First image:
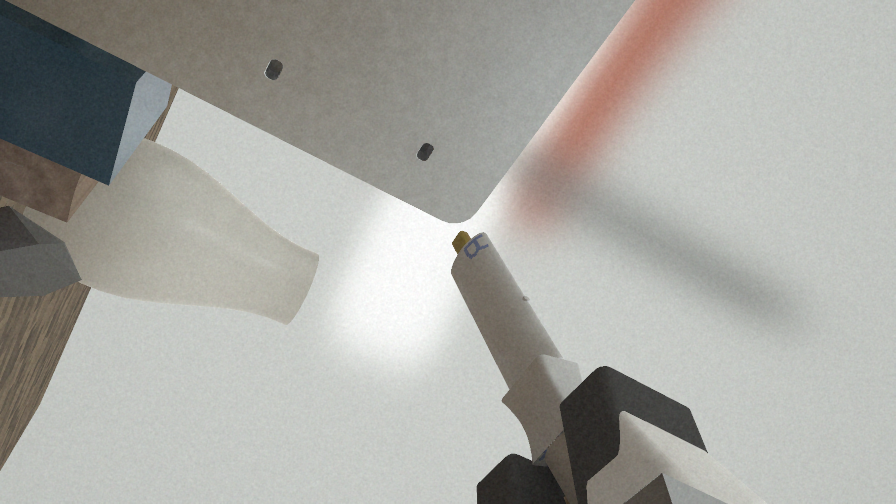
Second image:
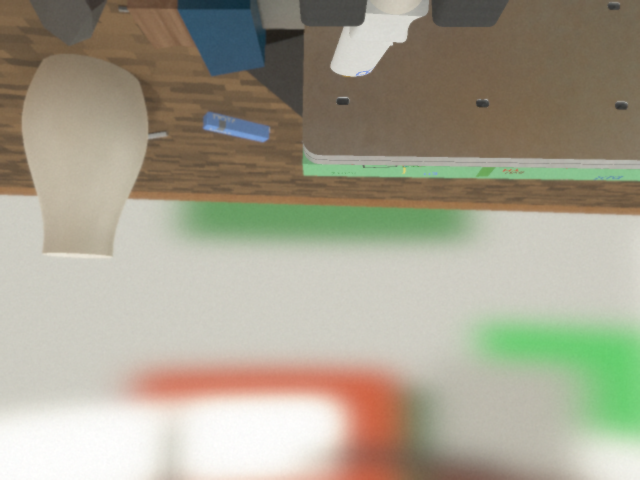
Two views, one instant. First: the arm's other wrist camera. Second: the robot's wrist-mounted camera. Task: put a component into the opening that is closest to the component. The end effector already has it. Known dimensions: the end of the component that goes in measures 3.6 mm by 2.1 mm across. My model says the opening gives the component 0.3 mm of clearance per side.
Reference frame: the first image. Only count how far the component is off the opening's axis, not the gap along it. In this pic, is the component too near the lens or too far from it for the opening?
Too far
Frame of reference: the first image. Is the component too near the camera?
No
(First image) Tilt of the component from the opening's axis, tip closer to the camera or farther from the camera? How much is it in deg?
closer, 6°
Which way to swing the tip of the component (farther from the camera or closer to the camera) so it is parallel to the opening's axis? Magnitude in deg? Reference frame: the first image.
farther, 6°
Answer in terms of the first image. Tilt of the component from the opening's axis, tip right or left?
left
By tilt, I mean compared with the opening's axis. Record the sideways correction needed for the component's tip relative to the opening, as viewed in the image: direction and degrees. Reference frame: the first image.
Right, 13°
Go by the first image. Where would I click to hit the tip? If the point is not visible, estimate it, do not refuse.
(459, 238)
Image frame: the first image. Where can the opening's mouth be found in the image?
(425, 152)
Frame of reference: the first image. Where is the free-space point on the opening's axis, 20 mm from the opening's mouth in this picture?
(429, 197)
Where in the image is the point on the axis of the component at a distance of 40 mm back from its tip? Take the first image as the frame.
(553, 405)
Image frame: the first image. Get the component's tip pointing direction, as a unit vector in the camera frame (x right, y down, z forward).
[-0.31, -0.59, 0.74]
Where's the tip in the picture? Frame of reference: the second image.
(348, 72)
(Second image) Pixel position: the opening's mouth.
(342, 101)
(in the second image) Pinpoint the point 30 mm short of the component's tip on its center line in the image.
(372, 28)
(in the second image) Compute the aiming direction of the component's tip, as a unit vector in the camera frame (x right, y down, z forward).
[-0.08, -0.12, 0.99]
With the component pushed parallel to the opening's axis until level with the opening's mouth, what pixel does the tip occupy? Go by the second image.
(341, 119)
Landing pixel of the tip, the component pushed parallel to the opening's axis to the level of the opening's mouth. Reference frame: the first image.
(448, 166)
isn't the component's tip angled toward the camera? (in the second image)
no
